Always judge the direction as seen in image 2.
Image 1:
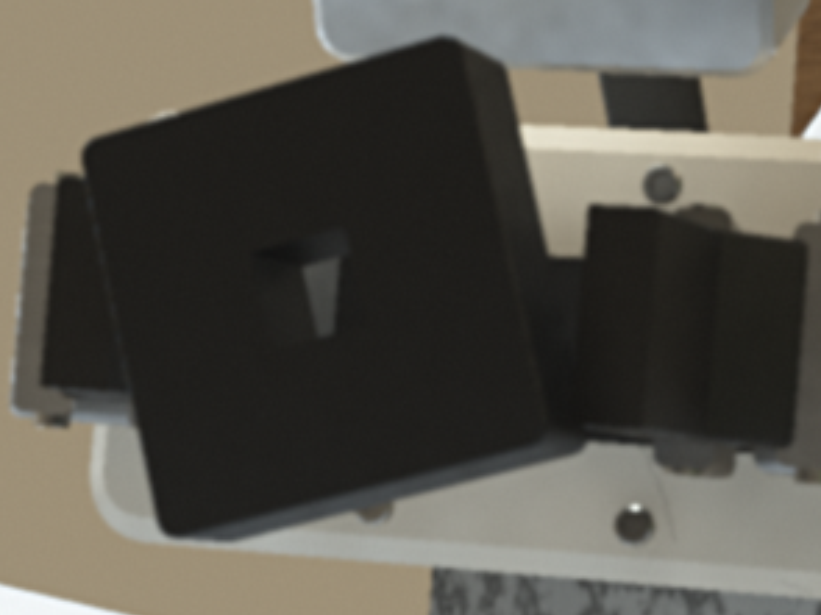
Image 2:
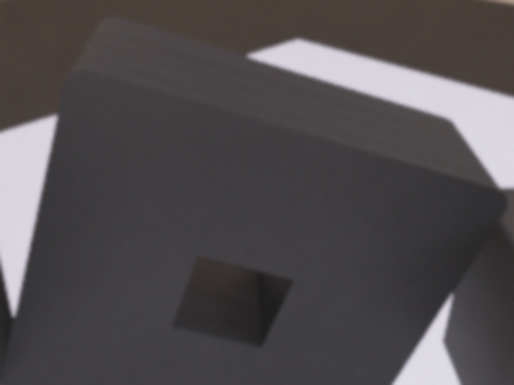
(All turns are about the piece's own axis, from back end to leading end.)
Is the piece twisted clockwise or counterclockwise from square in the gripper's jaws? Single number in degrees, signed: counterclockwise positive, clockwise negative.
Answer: -18

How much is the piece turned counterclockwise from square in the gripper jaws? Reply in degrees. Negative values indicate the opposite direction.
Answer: -18
